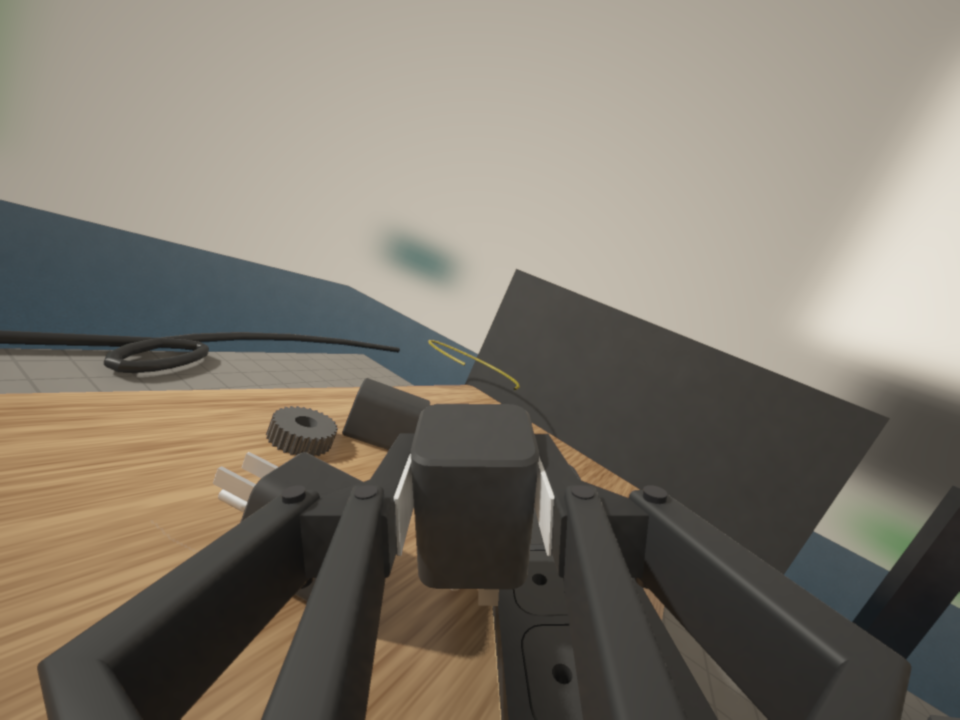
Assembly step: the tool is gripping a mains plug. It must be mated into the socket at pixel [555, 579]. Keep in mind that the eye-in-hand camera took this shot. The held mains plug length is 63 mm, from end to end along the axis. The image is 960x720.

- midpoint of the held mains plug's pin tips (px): (472, 585)
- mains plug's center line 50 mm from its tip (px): (474, 466)
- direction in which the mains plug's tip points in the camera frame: [-0.01, 0.92, 0.38]
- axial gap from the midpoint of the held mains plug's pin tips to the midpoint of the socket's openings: 3.0 mm
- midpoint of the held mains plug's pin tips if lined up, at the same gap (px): (556, 571)
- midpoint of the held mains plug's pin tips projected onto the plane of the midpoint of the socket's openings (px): (472, 592)

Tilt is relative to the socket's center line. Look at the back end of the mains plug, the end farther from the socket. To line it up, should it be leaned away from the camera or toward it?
Away

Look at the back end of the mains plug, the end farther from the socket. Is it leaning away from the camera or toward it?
Toward it

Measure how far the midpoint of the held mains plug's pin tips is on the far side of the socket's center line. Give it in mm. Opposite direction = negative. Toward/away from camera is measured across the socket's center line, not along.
-9.6

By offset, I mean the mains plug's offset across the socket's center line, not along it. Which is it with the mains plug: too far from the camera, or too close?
Too close to the camera, 9.6 mm.
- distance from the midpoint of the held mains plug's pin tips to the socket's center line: 30.4 mm
